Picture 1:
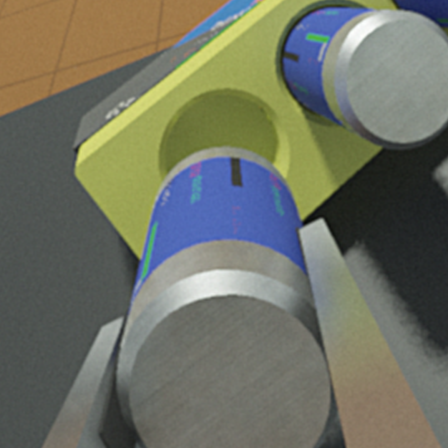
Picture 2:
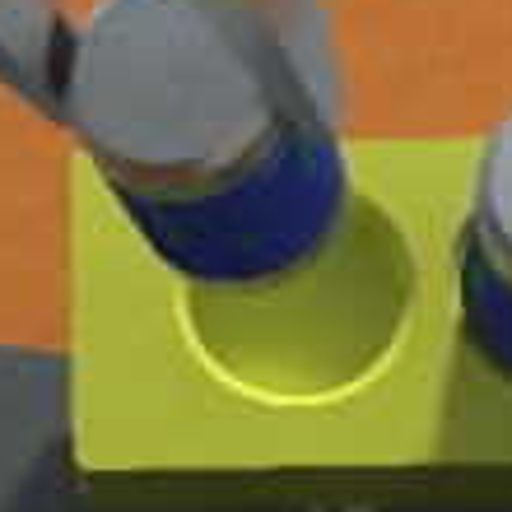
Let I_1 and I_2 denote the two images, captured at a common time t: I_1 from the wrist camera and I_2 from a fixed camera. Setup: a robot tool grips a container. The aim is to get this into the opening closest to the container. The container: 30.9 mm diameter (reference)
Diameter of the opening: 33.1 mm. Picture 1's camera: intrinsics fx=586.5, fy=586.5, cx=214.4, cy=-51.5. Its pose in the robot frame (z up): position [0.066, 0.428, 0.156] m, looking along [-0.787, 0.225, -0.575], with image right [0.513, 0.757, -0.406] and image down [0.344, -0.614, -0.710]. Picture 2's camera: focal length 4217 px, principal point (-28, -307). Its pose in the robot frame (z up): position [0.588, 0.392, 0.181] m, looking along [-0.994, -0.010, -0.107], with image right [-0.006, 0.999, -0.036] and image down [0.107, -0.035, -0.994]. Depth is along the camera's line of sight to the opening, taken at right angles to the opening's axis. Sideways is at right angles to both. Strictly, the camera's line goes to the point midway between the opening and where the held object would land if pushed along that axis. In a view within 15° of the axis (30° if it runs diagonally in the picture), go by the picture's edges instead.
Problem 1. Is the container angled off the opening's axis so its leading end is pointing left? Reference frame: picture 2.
No

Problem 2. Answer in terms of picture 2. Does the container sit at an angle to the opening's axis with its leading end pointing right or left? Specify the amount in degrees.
Right, 11.8°

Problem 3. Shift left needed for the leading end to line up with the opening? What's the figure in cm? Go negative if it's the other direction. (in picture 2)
-0.7

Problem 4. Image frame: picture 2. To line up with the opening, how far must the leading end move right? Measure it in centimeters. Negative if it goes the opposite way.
0.7

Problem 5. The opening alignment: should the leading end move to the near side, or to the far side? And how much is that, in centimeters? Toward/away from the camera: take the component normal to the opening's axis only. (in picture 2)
Near side, 0.1 cm

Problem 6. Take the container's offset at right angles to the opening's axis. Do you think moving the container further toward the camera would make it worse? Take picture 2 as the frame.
No
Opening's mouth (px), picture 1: (225, 156)
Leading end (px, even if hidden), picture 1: (225, 213)
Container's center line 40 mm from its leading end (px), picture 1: (228, 344)
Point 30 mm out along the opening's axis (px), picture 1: (248, 190)
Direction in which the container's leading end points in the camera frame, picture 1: [0.00, -0.03, 1.00]
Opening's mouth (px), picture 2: (295, 288)
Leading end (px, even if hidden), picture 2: (246, 198)
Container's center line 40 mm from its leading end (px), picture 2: (183, 95)
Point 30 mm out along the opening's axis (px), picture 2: (294, 218)
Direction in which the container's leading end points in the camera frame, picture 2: [0.27, 0.46, 0.85]
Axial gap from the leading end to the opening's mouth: 3.5 cm
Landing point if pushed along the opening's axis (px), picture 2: (249, 280)
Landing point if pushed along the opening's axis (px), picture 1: (202, 168)
